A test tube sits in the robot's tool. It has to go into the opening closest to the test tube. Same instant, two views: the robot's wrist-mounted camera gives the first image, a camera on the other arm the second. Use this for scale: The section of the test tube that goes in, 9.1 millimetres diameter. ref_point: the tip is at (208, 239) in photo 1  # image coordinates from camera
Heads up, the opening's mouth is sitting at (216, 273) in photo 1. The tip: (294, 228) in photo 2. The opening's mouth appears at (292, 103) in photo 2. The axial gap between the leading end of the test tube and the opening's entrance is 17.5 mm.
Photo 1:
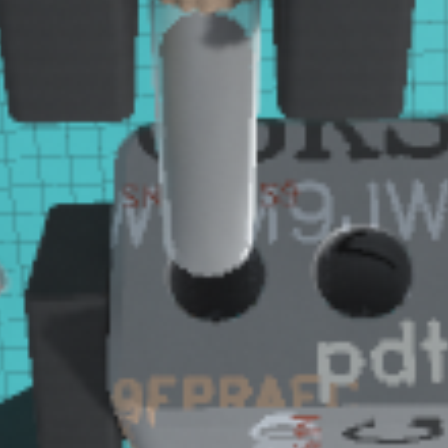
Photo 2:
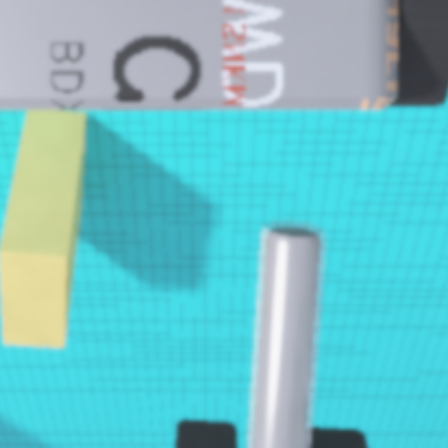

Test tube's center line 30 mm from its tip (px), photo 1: (206, 77)
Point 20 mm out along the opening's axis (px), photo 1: (206, 204)
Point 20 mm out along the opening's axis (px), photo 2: (291, 241)
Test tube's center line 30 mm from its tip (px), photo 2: (280, 427)
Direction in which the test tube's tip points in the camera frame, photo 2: [0.05, -0.99, -0.13]
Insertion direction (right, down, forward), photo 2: [0.00, -1.00, -0.03]
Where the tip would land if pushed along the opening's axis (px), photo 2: (294, 105)
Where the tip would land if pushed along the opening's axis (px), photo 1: (217, 298)
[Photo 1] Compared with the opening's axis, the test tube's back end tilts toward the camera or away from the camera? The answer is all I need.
Away
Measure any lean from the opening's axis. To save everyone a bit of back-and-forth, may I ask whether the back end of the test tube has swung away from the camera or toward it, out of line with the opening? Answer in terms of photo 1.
Away
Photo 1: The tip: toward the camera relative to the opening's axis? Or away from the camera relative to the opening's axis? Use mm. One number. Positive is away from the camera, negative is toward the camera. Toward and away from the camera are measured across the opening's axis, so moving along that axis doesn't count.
-2.9
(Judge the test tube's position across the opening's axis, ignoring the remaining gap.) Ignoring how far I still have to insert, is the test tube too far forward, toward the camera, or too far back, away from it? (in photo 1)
It's too far forward.
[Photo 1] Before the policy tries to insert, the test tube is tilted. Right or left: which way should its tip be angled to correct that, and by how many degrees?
Right, 4 degrees
